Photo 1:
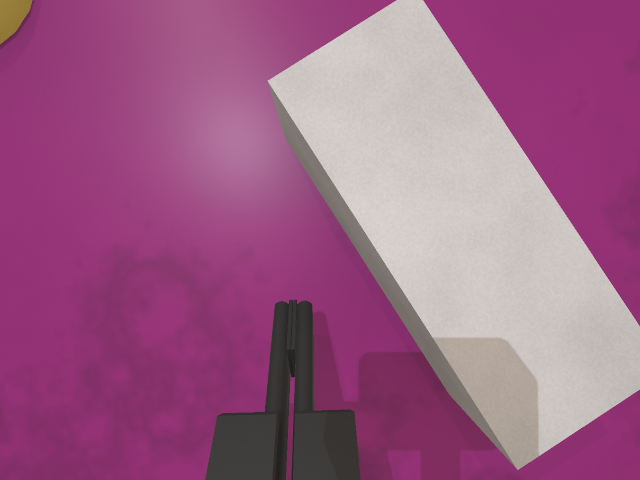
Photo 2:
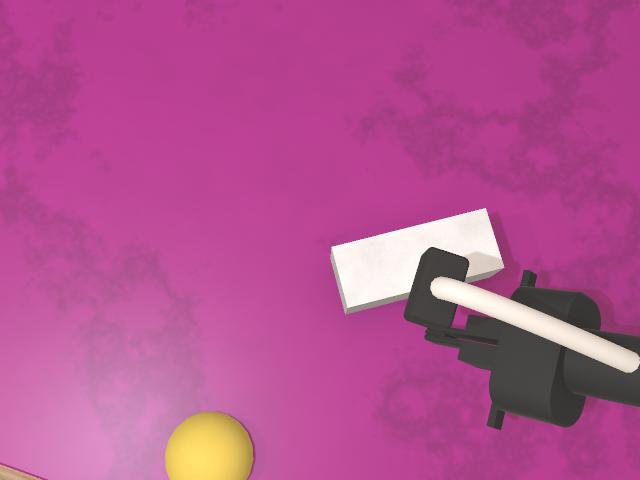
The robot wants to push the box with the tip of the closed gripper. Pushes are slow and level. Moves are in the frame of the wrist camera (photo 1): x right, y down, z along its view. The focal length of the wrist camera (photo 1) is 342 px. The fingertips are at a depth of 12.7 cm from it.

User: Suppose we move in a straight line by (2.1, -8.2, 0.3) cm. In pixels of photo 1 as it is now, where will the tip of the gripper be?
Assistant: (349, 97)

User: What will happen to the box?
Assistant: It slides, and turns clockwise by about 25° (seen from above).

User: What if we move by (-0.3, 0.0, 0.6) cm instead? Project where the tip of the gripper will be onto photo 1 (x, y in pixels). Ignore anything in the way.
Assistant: (289, 311)
